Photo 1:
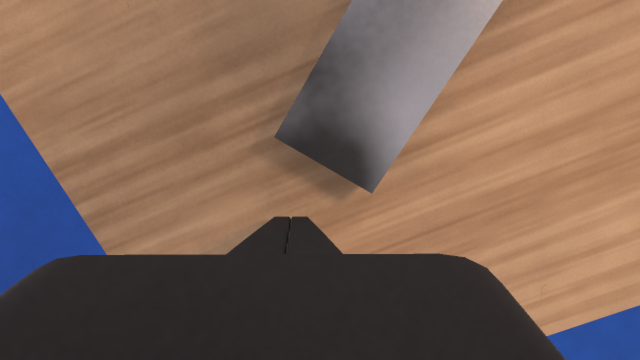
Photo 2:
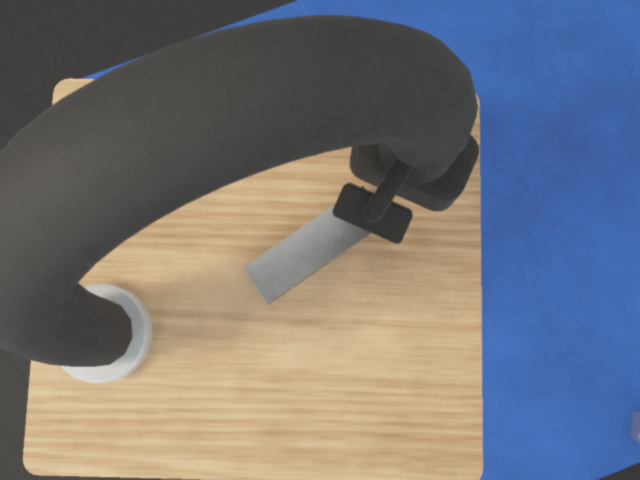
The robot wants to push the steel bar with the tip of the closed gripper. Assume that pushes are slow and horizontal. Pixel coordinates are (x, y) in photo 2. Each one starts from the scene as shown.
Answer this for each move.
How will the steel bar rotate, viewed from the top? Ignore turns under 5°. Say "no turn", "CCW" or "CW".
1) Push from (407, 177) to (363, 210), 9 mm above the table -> no turn
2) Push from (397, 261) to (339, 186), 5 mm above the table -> CCW
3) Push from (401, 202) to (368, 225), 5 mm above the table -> no turn
